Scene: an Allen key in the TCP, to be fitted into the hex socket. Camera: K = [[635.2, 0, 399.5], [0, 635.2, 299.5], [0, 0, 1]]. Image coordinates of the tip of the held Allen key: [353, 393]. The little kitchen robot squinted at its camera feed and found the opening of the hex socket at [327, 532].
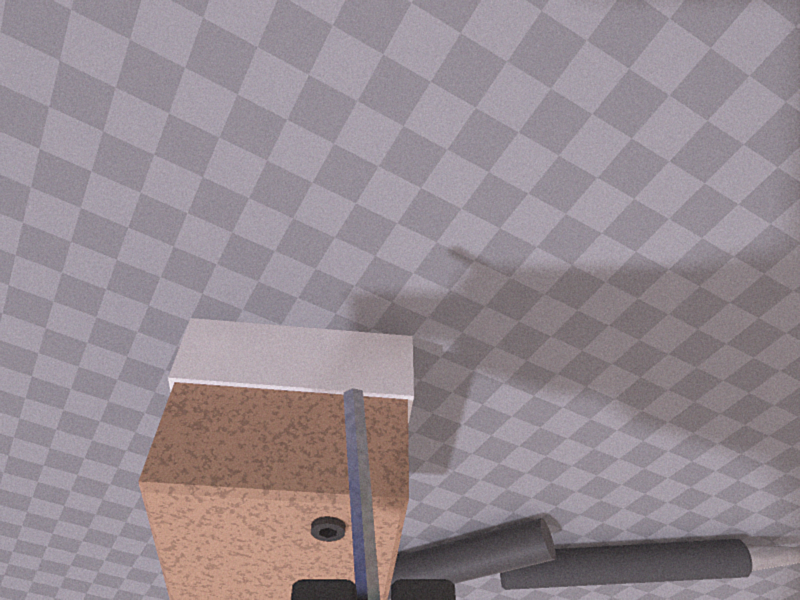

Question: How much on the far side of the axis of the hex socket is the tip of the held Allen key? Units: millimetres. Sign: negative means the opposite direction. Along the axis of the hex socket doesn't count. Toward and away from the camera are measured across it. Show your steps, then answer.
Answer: Tip at [353, 393], hex socket at [327, 532]
Gap along the axis ≈ 0.4 mm
Pushed straight in, it lands at [353, 391]
Its miss has a component of 141.1 px to the near side
Scale that way ≈ 3.48 px/mm
Offset = 141.1 / 3.48 = 40.5 mm
=> -40.5

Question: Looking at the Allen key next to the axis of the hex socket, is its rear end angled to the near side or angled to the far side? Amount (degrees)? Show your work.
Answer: If it were straight, the Allen key would be seen about 49° from end-on
It's seen about 59° from end-on
Its rear end leans 59 - 49 = 10° to the far side, so its tip points to the near side
=> 10° to the far side

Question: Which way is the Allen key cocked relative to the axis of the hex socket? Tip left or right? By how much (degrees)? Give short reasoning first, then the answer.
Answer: Tip at [353, 393]
20 mm back along its center line: [363, 527]
If it were straight, that would be at [344, 515]
The difference has a component of 20.3 px right
At about 7.94 px/mm, that's 20.3 / 7.94 = 2.6 mm
Its rear end leans asin(2.6 / 20) = 7° that way, so its tip points left
=> 7° left
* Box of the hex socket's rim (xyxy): [318, 527, 336, 537]
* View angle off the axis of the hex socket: 61°
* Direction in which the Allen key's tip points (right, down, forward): [-0.11, -0.77, 0.63]
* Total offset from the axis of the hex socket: 40.6 mm
